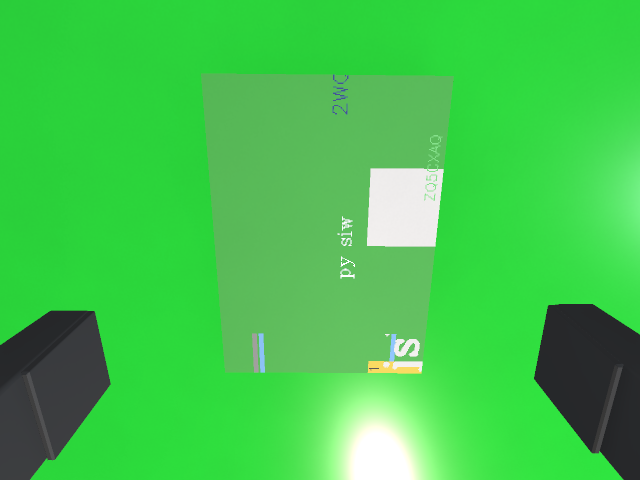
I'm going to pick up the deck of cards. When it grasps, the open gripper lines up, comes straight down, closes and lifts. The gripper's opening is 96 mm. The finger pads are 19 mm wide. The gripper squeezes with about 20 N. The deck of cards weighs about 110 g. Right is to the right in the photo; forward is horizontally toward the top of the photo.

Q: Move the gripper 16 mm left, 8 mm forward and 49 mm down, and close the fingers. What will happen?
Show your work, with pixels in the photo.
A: Open fingertips: (125, 240) and (417, 236)
Their height above the table: 13 mm
Way in: a finger hits the deck of cards at (424, 214).
Answer: A finger hits the deck of cards on the way in.
